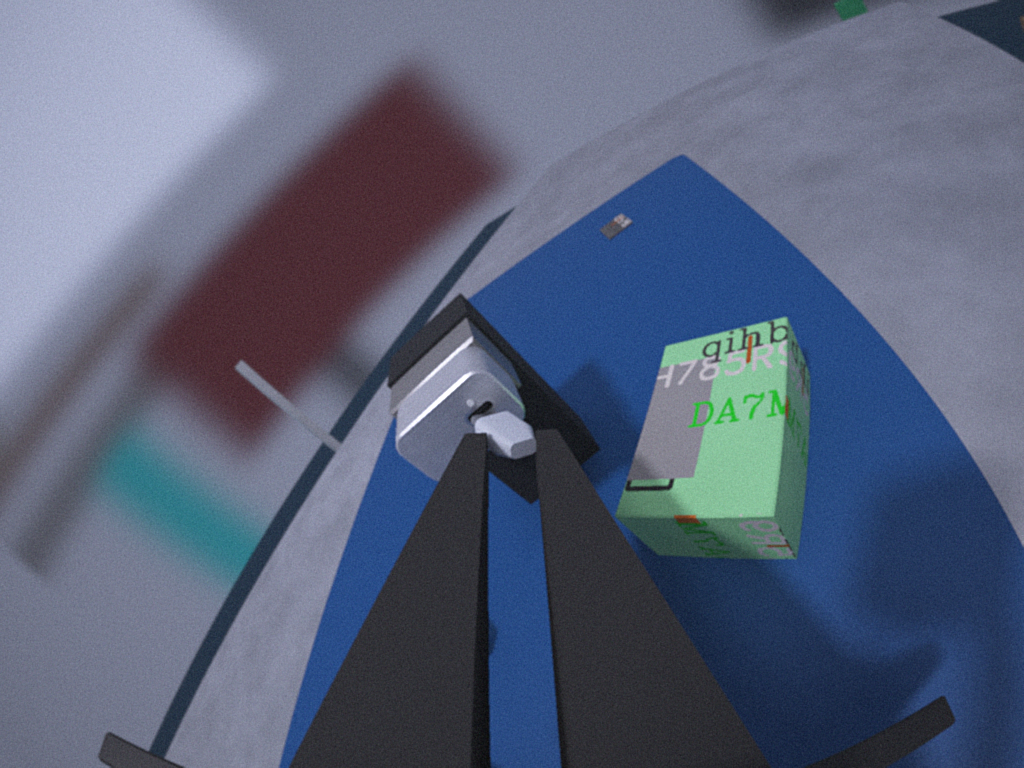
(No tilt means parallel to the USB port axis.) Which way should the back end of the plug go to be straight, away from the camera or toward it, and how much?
Away from the camera, 7 degrees.
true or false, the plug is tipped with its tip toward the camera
false
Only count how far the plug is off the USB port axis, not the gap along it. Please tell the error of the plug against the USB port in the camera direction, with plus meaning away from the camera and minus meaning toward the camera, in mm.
+0.7 mm
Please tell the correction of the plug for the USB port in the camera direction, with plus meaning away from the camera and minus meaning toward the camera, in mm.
-0.7 mm
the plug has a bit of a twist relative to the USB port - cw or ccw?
cw
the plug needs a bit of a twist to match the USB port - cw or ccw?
ccw
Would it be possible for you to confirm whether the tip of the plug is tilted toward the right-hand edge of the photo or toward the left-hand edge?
It is tilted toward the left-hand edge.
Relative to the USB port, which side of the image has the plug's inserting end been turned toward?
Left
